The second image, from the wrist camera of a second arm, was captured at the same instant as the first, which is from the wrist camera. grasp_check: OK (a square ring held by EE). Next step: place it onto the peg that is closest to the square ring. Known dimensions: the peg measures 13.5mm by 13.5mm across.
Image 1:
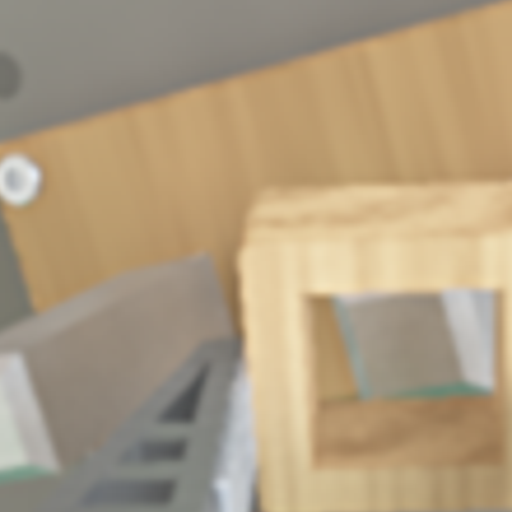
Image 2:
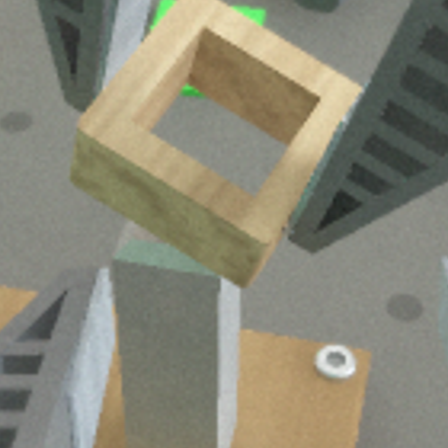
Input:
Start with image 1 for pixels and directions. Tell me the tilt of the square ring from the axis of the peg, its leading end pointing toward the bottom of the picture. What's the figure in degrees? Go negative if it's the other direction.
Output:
-9.7
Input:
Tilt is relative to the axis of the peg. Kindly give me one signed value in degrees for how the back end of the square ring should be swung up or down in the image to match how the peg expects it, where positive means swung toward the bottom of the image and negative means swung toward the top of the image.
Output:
-9.7°
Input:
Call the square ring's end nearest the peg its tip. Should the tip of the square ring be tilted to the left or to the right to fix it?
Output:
The tip should be tilted to the right.
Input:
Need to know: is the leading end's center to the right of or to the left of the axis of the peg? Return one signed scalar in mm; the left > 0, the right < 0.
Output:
-1.8
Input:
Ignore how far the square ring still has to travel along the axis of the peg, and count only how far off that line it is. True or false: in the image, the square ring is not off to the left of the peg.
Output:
True
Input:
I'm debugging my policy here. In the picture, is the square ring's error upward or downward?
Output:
Upward
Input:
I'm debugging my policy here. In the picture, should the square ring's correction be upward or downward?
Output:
Downward
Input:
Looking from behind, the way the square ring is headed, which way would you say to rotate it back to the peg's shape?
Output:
Counterclockwise.
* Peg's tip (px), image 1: x=405, y=342
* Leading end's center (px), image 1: x=403, y=317
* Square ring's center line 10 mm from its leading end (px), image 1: x=404, y=369
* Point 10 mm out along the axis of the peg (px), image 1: x=372, y=374
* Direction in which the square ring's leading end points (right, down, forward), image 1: [-0.02, -0.43, 0.90]
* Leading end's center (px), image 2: x=208, y=162
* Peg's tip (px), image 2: x=179, y=217
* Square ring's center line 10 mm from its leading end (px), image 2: x=224, y=119
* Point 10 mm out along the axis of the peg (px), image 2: x=177, y=157
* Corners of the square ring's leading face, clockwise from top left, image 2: x=174, y=43, x=341, y=146, x=246, y=293, x=64, y=181
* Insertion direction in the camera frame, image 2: [-0.05, 0.69, 0.72]
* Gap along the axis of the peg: 6.5 mm
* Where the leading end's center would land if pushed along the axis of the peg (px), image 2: x=208, y=201
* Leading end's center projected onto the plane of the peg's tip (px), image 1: x=423, y=299
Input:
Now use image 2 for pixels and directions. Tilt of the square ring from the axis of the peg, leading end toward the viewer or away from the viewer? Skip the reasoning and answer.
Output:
Away
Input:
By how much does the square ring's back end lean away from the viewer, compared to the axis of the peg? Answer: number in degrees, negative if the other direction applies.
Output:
-17.3
